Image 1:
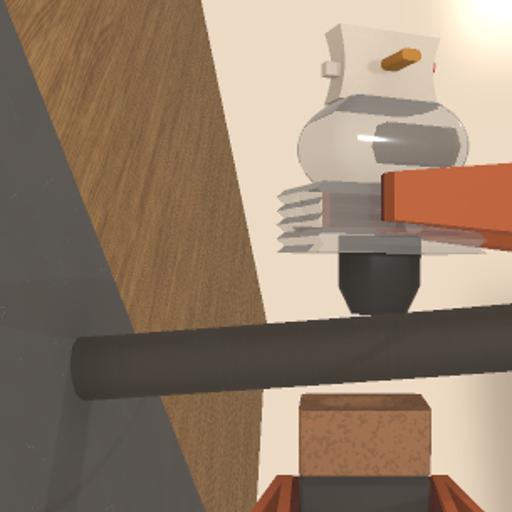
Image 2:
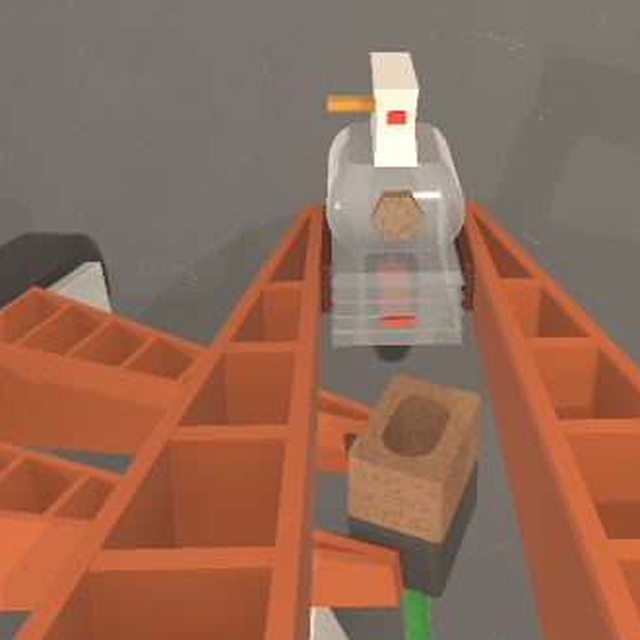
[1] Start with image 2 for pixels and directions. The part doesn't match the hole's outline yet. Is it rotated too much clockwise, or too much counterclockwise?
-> It's rotated too much counterclockwise.

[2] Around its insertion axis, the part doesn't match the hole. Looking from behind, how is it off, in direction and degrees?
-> Counter-clockwise by 23.8°

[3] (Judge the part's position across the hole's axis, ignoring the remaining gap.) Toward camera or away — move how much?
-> 1.1 mm away from the camera.

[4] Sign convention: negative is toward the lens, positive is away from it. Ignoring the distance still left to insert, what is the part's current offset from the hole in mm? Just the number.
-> -1.1

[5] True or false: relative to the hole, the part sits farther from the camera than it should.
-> False

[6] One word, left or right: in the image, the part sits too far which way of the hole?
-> left

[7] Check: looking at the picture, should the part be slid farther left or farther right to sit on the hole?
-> Farther right

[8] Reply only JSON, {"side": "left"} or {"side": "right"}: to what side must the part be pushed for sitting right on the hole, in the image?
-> {"side": "right"}
